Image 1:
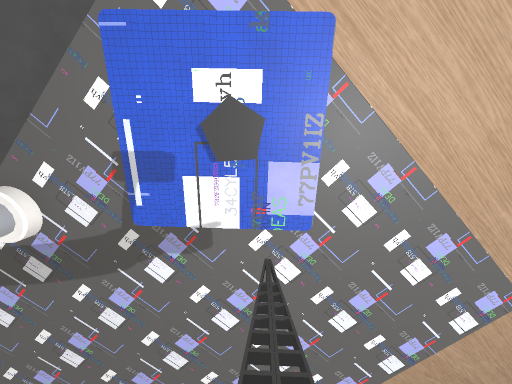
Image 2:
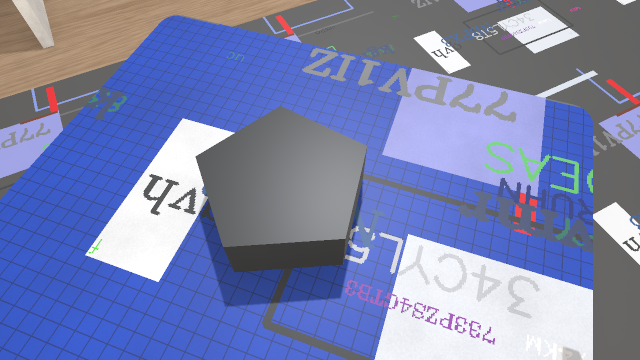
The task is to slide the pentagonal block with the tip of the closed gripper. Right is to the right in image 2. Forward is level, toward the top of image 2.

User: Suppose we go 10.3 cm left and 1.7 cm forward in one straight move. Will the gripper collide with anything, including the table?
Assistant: No.
